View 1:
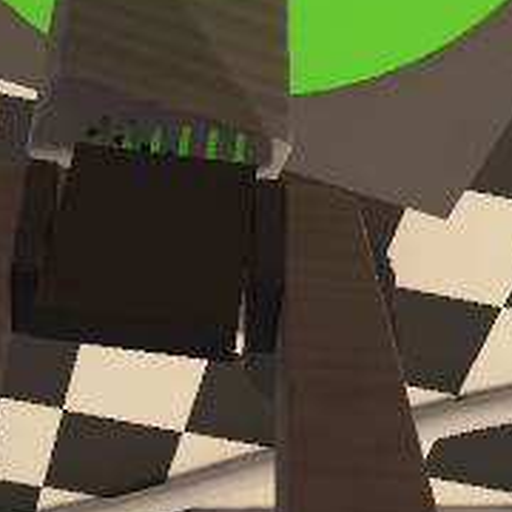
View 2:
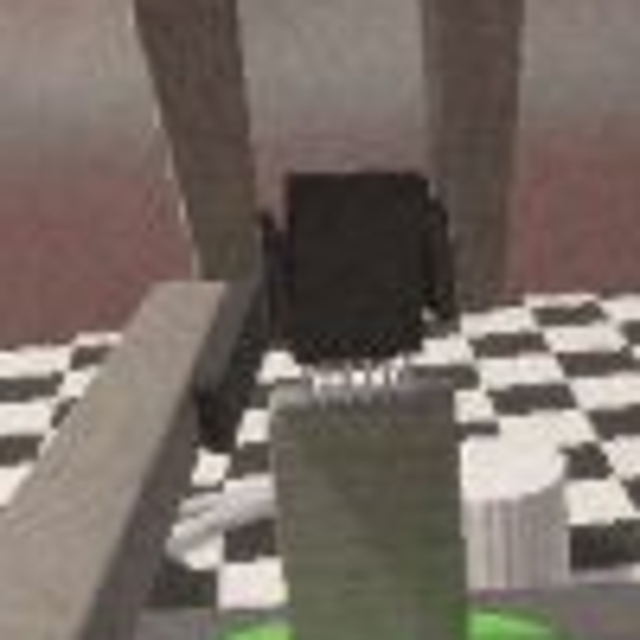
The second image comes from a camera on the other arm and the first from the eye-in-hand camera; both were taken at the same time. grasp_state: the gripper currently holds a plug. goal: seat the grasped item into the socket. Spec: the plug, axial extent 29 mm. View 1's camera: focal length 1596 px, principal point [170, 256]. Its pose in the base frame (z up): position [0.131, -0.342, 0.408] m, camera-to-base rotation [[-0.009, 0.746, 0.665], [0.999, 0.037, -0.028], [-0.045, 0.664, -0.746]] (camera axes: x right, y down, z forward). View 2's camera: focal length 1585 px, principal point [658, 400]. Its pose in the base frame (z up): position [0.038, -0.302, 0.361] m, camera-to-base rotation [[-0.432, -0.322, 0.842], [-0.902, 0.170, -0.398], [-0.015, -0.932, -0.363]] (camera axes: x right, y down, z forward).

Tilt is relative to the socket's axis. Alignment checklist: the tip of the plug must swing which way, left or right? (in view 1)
left

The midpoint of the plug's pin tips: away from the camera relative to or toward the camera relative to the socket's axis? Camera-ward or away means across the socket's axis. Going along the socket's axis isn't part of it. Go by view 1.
toward

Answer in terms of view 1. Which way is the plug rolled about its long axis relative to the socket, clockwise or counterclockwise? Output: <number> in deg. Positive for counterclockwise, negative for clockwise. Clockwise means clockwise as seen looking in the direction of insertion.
+15.9

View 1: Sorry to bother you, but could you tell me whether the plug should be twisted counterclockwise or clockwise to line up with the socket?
Clockwise
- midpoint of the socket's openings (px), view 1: [157, 152]
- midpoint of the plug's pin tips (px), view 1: [173, 128]
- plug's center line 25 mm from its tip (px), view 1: [139, 303]
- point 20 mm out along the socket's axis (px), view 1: [145, 297]
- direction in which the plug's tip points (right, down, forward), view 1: [0.11, -0.63, 0.77]
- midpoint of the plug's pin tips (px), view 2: [357, 402]
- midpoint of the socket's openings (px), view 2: [362, 396]
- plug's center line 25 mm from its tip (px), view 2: [356, 207]
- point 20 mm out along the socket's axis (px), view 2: [348, 243]
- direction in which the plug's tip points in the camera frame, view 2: [-0.06, 0.93, 0.37]
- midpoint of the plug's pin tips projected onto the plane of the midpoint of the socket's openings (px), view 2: [358, 407]
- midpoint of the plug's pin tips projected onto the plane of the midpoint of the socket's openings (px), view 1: [173, 123]
